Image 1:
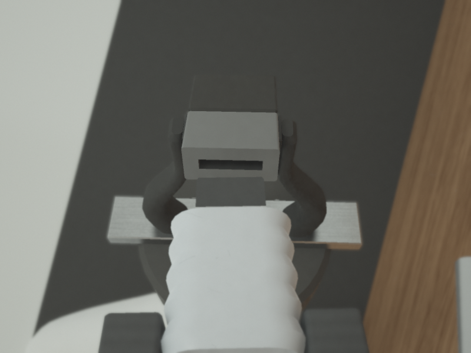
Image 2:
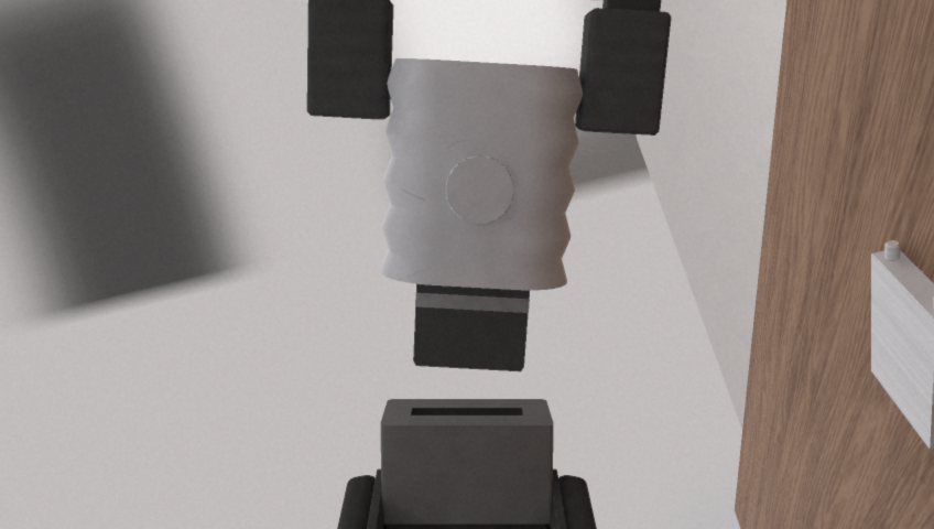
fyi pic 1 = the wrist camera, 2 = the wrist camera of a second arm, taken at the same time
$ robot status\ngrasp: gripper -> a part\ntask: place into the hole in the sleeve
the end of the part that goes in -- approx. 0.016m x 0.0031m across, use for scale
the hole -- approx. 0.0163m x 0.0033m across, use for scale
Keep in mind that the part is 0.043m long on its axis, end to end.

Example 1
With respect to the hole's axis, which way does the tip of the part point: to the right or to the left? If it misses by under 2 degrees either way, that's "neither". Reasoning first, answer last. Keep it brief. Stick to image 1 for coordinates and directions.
Tip at (230, 181)
30 mm back along its center line: (232, 296)
If it were straight, that would be at (223, 292)
The difference has a component of 9.0 px to the right
At about 5.09 px/mm, that's 9.0 / 5.09 = 1.8 mm
Its rear end leans asin(1.8 / 30) = 3° that way, so its tip points to the left
So: Left

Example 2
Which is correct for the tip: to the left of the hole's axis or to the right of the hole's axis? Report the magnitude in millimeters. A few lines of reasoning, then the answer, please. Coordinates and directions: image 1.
Tip at (230, 181), hole at (230, 164)
Gap along the axis ≈ 6.7 mm
Pushed straight in, it lands at (231, 162)
Its miss has a component of 0.7 px to the right
Scale that way ≈ 3.94 px/mm
Offset = 0.7 / 3.94 = 0.2 mm
So: 0.2 mm right

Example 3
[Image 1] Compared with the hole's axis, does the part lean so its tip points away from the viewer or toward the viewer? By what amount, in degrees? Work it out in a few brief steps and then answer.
Tip at (230, 181)
30 mm back along its center line: (232, 296)
If it were straight, that would be at (223, 292)
The difference has a component of 4.2 px away from the viewer
At about 2.59 px/mm, that's 4.2 / 2.59 = 1.6 mm
Its rear end leans asin(1.6 / 30) = 3° that way, so its tip points toward the viewer
So: 3 degrees toward

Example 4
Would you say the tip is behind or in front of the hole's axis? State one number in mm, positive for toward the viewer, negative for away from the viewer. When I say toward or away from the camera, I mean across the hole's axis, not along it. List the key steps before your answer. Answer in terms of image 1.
Image 1: tip at (230, 181), hole at (230, 164)
Image 2: tip at (468, 365), hole at (467, 411)
Let g be the gap along the axis, d the offset away from image 1's camera, and s the offset to the right in image 1
s ≈ 0.2 mm
In image 1 it looks 4.0 mm out along the axis: 0.7 g + 0.72 d = 4.0
In image 2 it looks 6.6 mm out along the axis: 0.94 g - 0.34 d - 0.02 s = 6.6
Solving: g = 6.7 mm, d = -0.9 mm
So: 0.9
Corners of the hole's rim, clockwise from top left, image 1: (198, 159), (262, 160), (262, 170), (199, 168)
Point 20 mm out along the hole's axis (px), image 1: (226, 227)
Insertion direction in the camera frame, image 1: [0.03, -0.71, 0.70]
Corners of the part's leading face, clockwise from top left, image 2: (417, 359), (519, 364), (521, 371), (415, 365)
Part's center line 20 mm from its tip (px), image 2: (476, 230)
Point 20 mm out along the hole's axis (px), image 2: (467, 276)
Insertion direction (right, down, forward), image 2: [0.00, 0.99, 0.16]
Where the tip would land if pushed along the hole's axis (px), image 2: (468, 409)

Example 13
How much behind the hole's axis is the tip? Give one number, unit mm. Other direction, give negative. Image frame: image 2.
1.0

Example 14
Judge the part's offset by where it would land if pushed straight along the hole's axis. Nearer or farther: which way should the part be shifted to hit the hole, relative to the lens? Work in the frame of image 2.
Nearer
